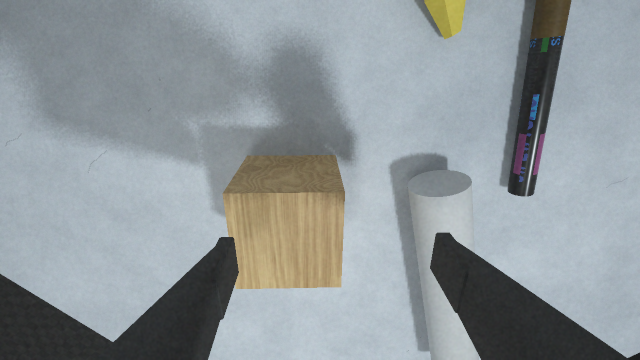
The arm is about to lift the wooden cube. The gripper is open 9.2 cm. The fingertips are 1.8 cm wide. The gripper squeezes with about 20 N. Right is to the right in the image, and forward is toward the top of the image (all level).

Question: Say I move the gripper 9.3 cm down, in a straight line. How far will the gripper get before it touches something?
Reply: About 2.1 cm
